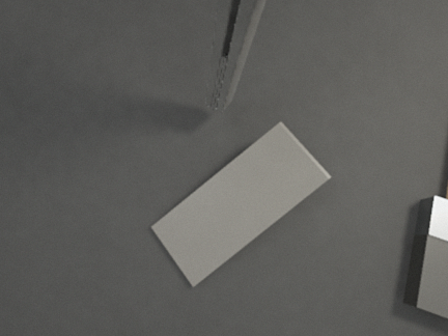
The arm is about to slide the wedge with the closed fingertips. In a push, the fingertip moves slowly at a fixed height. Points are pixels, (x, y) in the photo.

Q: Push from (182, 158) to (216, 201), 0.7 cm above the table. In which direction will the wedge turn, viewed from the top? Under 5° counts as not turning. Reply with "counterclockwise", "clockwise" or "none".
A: counterclockwise
